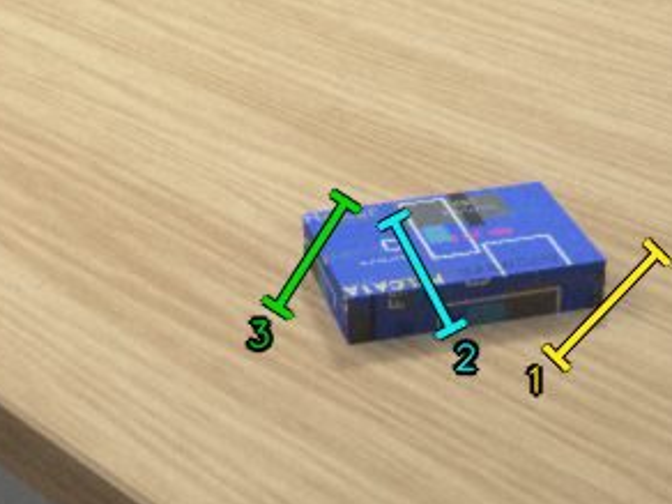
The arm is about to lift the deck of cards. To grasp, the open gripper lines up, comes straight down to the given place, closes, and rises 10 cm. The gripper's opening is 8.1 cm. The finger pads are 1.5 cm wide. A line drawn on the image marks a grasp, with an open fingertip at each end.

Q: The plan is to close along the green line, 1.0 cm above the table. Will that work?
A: No
